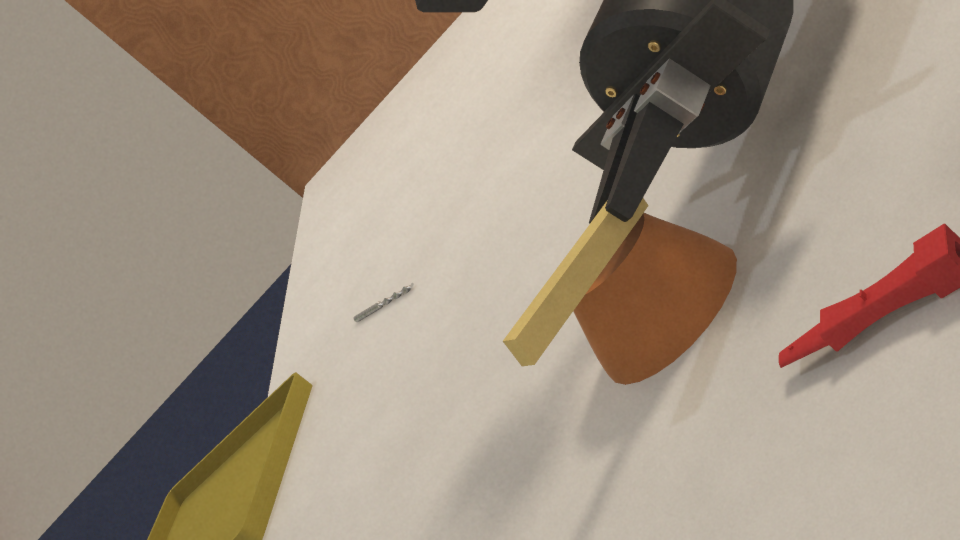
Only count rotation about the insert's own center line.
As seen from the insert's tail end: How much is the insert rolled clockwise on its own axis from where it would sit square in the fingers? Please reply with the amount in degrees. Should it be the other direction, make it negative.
-21

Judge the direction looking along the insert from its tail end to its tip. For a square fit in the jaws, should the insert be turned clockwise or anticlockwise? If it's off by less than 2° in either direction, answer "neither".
clockwise

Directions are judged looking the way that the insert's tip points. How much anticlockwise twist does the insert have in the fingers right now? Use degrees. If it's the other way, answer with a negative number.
21

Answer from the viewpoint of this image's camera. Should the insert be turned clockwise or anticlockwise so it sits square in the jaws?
anticlockwise
